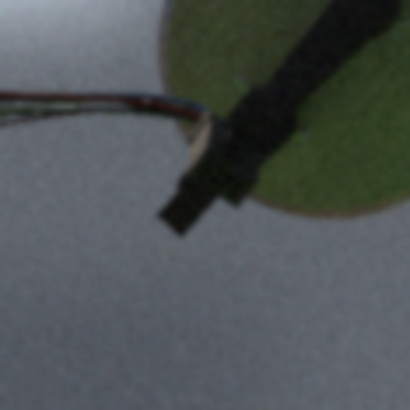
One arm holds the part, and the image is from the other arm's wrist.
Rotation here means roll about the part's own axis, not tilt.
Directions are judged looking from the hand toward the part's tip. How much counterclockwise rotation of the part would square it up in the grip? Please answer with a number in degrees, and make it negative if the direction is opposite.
4
